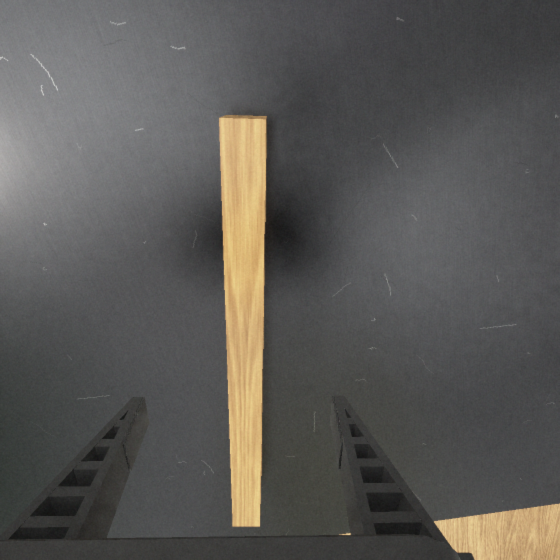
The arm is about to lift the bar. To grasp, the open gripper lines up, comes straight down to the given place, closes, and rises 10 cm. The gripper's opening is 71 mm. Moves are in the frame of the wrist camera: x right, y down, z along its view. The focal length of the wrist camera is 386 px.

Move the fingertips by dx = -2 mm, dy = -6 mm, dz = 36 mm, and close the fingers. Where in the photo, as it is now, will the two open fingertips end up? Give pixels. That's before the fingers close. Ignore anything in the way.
[168, 371] and [316, 370]

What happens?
The fingers miss it, and close on air.

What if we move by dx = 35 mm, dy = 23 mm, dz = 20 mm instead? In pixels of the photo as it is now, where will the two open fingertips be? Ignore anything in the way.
[242, 446] and [403, 444]

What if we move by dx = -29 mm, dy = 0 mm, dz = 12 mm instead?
[87, 400] and [257, 398]

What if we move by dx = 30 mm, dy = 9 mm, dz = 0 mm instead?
[224, 432] and [407, 431]

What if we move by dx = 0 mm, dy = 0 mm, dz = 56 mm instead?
[183, 374] and [316, 373]

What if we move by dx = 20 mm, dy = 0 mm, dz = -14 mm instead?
[189, 423] and [390, 421]

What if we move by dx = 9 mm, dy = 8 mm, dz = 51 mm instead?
[198, 392] and [335, 391]

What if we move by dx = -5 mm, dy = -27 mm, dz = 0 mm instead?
[134, 339] and [318, 338]

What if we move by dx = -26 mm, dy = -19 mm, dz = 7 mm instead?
[90, 356] and [265, 355]
